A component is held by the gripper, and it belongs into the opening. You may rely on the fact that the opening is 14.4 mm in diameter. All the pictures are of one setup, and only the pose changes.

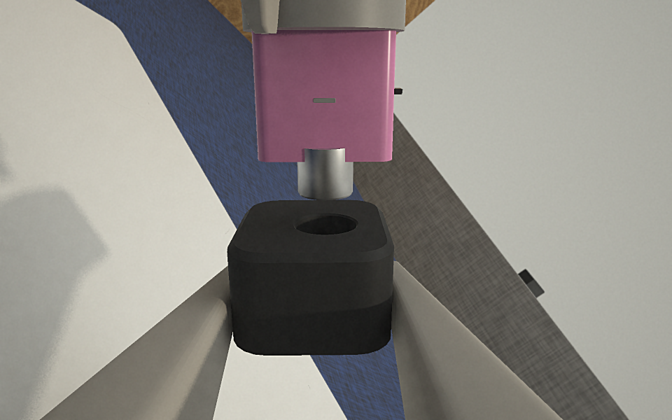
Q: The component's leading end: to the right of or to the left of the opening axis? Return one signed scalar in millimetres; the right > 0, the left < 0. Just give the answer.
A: 0

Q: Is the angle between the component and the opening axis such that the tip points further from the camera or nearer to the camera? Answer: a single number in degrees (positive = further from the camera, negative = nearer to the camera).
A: 0
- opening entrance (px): (325, 223)
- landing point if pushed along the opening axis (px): (325, 223)

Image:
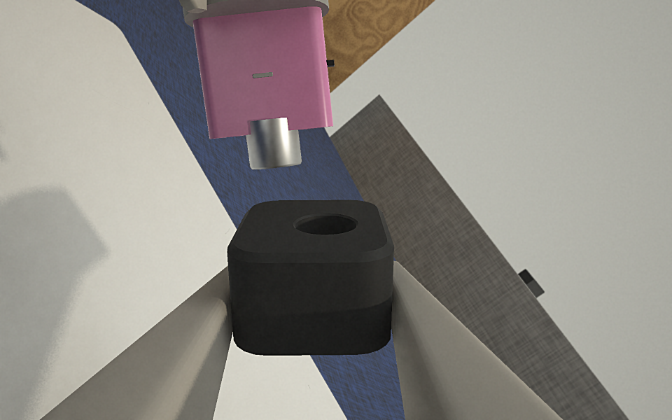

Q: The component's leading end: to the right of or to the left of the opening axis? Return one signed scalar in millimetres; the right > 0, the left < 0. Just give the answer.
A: -11

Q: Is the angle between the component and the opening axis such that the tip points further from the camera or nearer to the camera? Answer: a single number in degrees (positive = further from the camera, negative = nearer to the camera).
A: -9
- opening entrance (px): (325, 223)
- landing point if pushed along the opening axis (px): (278, 211)

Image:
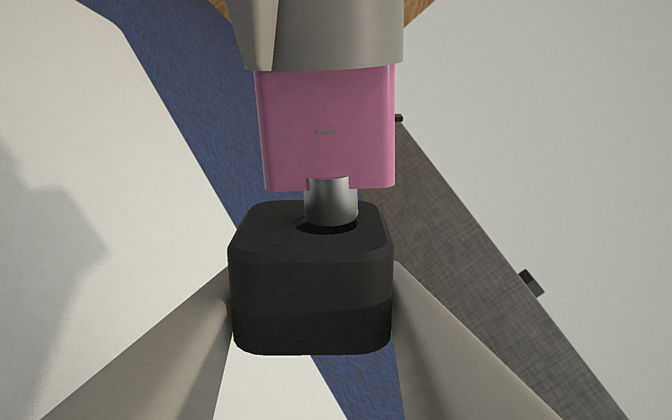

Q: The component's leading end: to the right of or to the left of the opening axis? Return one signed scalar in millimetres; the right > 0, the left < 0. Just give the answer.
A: 1

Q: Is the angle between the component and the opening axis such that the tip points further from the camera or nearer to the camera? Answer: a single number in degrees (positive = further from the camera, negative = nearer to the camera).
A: 3
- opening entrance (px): (325, 223)
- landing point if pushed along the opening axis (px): (331, 220)

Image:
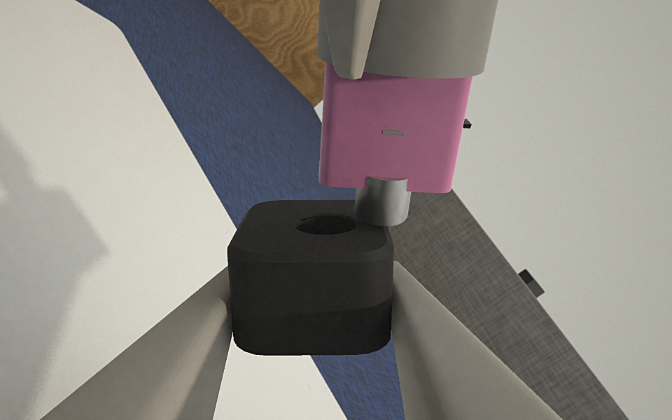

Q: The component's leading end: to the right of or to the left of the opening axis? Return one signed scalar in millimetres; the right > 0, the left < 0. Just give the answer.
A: 13

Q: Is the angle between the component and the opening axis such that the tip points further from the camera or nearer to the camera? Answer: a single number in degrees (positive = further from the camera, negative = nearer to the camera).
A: 9
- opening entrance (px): (325, 223)
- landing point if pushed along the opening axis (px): (380, 222)

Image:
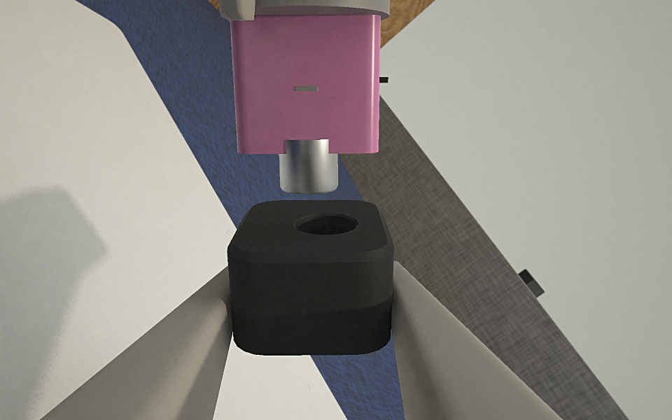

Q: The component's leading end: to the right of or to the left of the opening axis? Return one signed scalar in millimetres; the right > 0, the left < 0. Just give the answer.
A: -4

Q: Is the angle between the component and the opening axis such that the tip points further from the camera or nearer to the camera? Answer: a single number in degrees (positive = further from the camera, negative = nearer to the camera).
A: -2
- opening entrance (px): (325, 223)
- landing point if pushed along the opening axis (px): (309, 230)

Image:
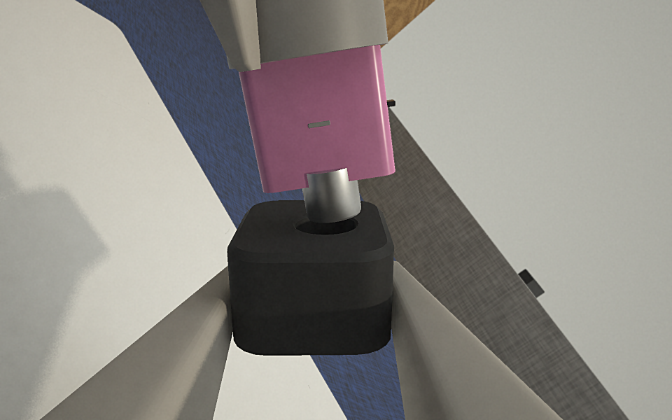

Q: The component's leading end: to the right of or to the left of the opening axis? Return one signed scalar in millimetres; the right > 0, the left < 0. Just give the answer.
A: 2

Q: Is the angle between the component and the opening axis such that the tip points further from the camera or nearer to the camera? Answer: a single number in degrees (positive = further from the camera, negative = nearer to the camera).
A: -1
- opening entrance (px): (325, 223)
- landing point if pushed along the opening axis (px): (334, 225)

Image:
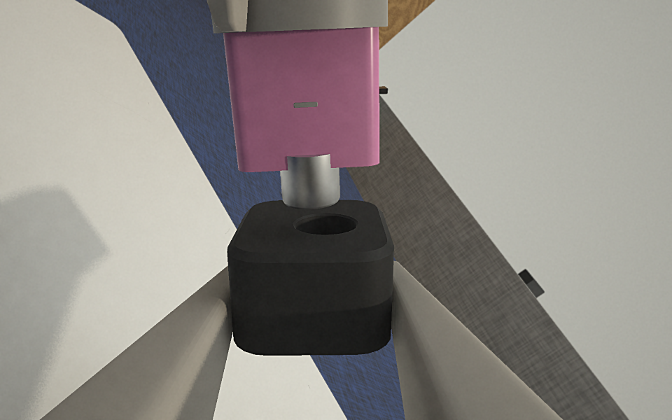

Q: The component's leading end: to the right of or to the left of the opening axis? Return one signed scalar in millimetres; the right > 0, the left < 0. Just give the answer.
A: -3

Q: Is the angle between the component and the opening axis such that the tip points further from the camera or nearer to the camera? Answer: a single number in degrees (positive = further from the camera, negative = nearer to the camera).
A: 3
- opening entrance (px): (325, 223)
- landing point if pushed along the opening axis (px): (311, 231)
